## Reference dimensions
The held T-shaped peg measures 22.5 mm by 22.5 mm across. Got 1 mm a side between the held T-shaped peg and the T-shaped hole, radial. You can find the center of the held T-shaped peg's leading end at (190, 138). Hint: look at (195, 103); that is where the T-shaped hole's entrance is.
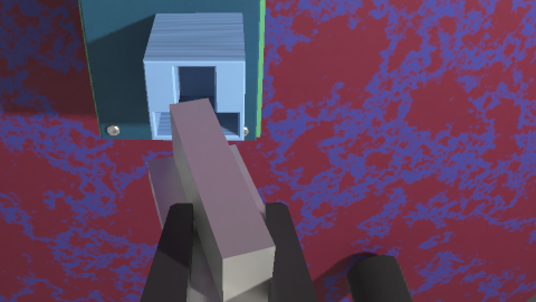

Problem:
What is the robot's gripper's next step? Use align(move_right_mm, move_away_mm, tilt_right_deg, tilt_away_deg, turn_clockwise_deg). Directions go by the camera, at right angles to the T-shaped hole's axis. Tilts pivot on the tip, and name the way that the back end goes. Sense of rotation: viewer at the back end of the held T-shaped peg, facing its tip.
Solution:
align(0.4, 6.9, -16, 1, 0)
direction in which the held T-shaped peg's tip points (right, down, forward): [-0.28, -0.45, 0.85]
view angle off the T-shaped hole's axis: 36°
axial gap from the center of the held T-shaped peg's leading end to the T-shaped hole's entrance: 23.9 mm
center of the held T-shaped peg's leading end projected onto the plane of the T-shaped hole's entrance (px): (195, 83)
